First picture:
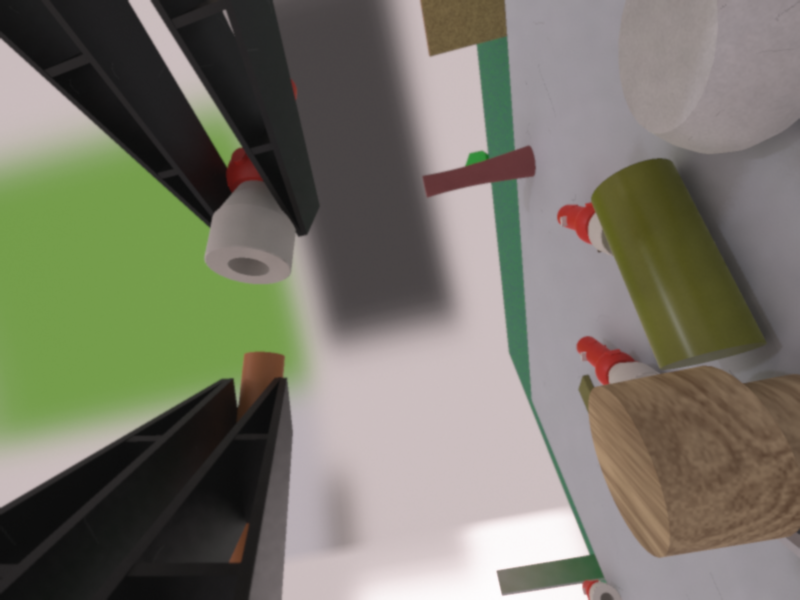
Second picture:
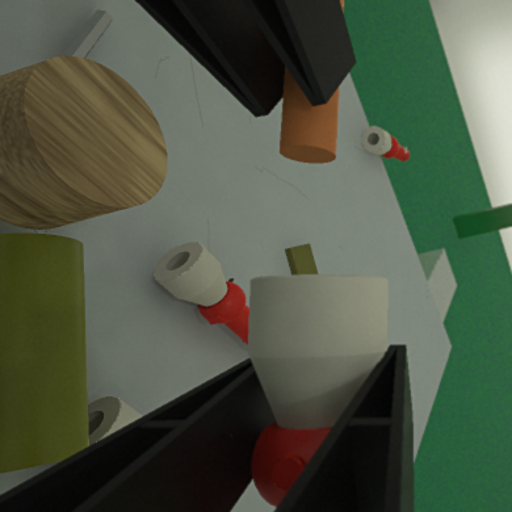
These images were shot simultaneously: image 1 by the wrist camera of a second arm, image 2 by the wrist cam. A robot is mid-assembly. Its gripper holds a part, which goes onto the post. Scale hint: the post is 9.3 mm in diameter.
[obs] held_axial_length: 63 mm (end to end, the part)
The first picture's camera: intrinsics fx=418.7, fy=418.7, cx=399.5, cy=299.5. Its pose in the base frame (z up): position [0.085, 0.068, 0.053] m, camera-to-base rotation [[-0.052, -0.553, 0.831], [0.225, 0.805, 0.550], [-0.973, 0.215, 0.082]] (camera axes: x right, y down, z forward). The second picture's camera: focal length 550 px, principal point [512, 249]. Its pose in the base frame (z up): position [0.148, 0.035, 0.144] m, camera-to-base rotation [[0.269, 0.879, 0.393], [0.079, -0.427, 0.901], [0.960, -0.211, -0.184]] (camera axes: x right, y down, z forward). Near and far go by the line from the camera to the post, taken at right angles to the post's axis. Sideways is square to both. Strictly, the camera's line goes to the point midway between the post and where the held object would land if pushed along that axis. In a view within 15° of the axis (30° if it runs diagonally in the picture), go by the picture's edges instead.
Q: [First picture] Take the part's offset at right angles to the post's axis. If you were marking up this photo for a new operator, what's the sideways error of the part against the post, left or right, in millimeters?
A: Left, 5.9 mm
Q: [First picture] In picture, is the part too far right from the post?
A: No
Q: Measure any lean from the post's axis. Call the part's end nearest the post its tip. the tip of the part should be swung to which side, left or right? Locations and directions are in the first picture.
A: right
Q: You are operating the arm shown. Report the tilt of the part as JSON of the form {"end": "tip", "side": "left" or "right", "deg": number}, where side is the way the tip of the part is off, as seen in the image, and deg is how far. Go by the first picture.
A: {"end": "tip", "side": "left", "deg": 2}
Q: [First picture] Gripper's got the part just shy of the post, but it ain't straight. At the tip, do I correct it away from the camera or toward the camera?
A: Away
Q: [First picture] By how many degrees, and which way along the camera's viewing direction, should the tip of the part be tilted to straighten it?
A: 3° away from the camera
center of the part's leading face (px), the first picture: [248, 267]
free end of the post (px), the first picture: [264, 355]
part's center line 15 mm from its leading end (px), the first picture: [256, 217]
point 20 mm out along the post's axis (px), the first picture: [272, 278]
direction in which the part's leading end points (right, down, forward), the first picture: [0.00, 0.92, -0.39]
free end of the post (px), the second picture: [308, 154]
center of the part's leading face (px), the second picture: [321, 279]
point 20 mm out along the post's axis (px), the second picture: [301, 267]
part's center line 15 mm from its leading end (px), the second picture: [319, 373]
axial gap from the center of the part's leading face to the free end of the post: 22.4 mm
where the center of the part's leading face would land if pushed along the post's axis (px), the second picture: [328, 147]
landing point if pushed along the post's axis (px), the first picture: [238, 354]
